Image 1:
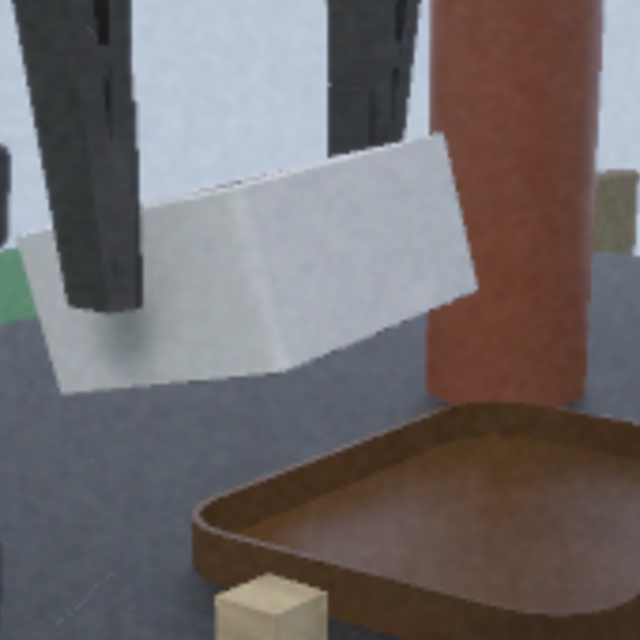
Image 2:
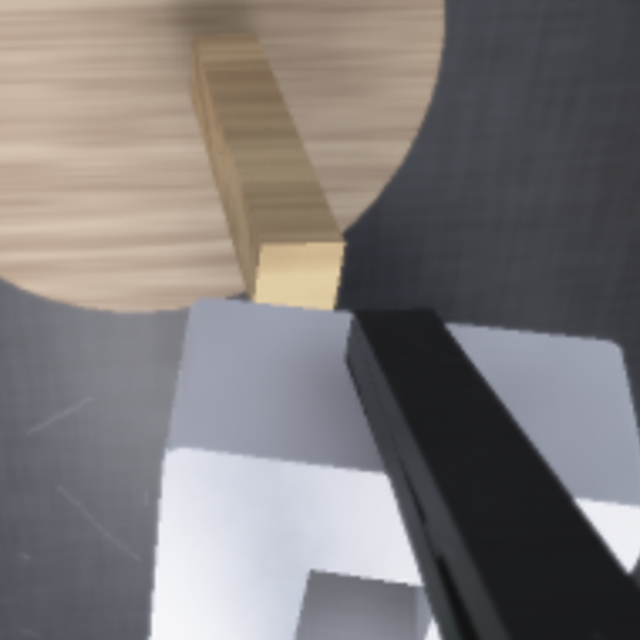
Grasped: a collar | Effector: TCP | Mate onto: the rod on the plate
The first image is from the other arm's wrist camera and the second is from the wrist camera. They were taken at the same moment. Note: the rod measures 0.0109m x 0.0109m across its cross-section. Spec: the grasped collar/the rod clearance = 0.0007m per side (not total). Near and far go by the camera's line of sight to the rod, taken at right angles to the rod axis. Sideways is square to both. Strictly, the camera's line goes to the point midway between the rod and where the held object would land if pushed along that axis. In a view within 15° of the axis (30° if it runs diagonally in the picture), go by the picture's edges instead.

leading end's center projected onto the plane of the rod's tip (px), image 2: (302, 278)
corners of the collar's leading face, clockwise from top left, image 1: (55, 396), (264, 317), (484, 288), (282, 374)
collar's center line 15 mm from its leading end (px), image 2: (365, 567)
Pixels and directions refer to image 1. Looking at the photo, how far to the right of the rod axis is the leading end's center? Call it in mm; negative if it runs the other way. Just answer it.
0.5
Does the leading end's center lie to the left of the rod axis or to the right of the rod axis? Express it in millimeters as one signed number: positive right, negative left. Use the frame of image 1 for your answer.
0.5
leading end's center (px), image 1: (272, 341)
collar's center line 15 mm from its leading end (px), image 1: (243, 230)
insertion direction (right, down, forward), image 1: [-0.01, 0.96, 0.28]
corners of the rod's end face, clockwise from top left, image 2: (261, 244), (345, 242), (333, 311), (252, 313)
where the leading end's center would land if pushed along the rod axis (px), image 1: (274, 595)
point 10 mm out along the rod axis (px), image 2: (313, 322)
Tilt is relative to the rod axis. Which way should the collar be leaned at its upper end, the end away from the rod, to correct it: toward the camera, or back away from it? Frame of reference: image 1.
Toward the camera
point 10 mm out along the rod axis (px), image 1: (270, 526)
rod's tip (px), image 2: (297, 278)
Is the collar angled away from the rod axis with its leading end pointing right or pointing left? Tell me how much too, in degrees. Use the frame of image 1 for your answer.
14° right
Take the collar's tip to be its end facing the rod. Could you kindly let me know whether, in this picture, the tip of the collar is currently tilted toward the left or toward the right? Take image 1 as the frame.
The tip is tilted toward the right.
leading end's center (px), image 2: (367, 458)
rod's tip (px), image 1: (271, 594)
